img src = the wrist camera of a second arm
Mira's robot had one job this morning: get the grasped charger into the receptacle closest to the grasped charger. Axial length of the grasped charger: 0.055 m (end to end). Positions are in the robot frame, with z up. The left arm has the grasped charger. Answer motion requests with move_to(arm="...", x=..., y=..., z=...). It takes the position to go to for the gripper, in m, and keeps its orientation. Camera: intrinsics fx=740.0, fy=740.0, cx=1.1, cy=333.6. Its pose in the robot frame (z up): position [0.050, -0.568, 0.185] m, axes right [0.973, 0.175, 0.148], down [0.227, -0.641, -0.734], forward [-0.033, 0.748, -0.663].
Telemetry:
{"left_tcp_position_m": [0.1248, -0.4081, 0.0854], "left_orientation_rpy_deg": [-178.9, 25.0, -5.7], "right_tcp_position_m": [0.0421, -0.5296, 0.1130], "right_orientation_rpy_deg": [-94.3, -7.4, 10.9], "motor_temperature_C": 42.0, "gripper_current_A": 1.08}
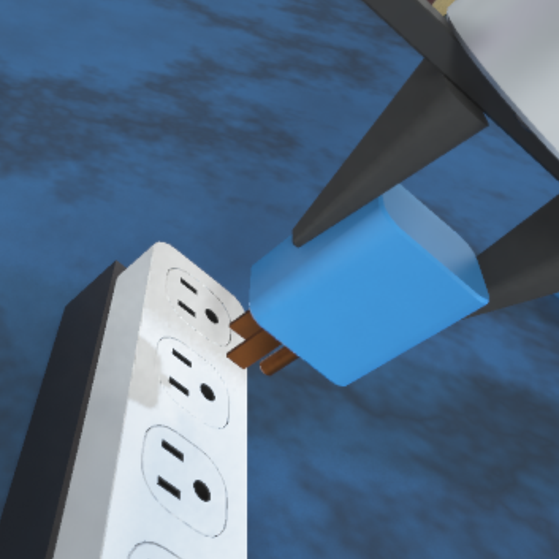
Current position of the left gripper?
[0.1248, -0.4081, 0.0854]
